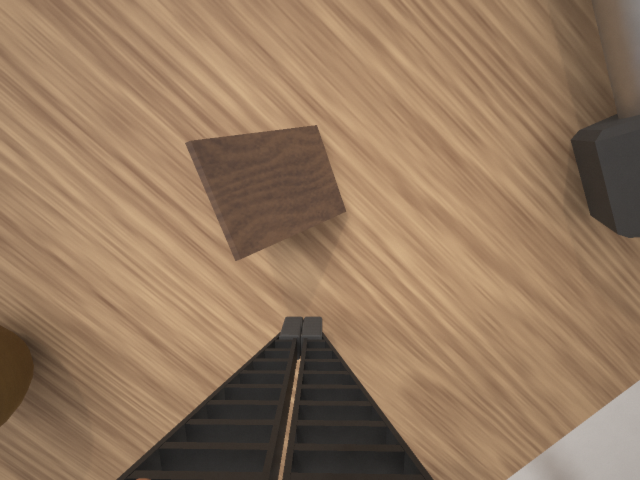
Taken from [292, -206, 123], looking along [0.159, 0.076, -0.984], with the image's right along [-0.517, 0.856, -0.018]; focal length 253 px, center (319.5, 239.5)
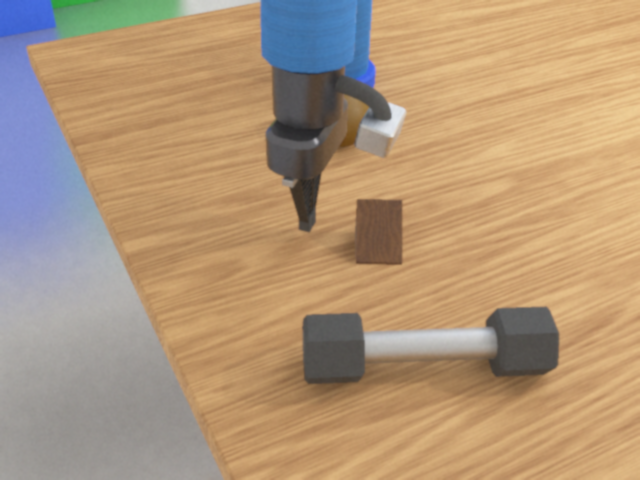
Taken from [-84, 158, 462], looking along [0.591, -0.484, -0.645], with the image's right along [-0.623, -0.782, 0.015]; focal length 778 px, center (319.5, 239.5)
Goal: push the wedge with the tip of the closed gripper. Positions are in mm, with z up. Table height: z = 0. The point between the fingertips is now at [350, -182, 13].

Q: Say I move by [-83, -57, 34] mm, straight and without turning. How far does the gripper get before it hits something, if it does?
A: About 40 mm
